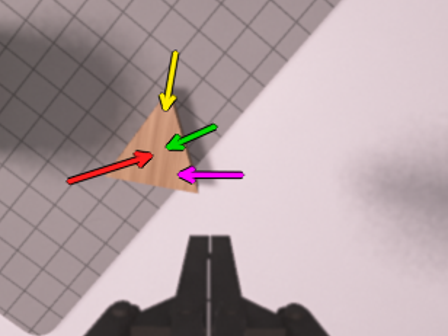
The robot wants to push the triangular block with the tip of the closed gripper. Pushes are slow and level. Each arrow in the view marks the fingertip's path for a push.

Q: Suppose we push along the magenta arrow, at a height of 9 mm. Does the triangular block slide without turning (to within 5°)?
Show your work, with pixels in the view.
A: The push goes from (241, 175) to (181, 174).
In the view, it goes mostly left.
The center of mass is at (158, 150).
The push's line passes below the center of mass.
Pushing left, below the center of mass, turns it clockwise.
Answer: No
